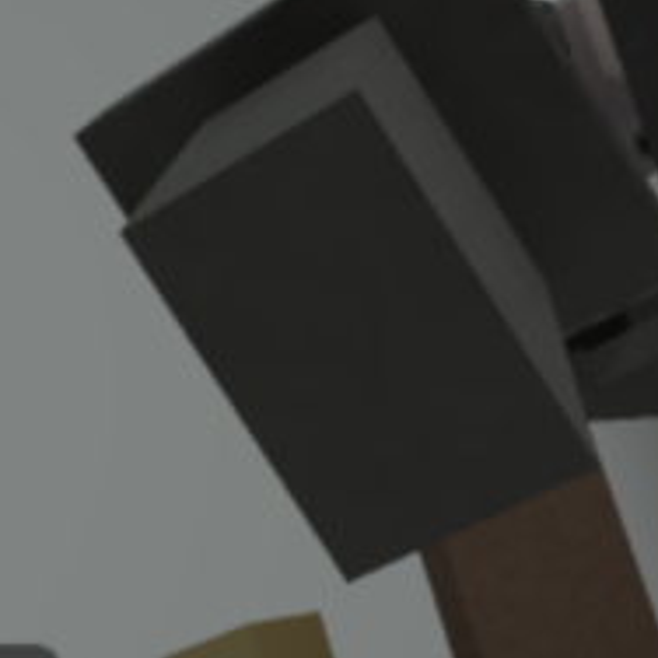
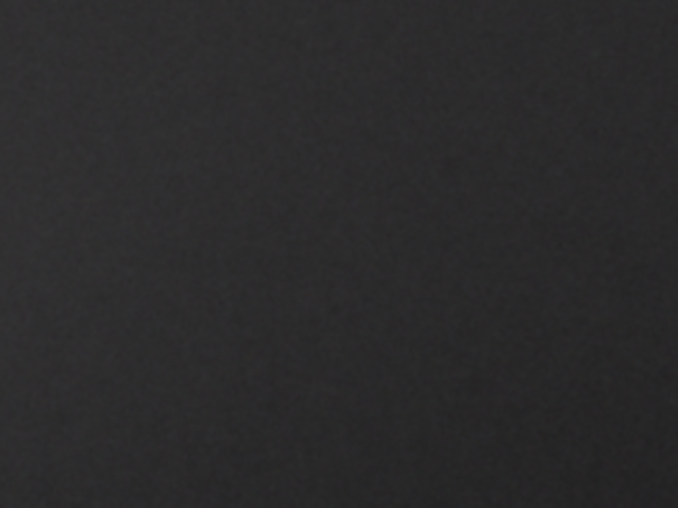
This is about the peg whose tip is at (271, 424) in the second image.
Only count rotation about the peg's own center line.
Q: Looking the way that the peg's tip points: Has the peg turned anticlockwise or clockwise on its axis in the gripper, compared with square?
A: Clockwise

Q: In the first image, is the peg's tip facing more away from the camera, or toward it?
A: Toward

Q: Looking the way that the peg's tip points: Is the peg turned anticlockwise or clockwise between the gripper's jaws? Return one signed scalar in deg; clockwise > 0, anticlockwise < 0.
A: +11

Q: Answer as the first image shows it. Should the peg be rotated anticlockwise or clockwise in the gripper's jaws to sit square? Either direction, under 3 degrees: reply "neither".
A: Clockwise

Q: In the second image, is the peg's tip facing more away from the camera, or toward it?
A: Away

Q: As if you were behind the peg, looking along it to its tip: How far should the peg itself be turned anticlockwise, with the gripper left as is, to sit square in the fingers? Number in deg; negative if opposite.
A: +11
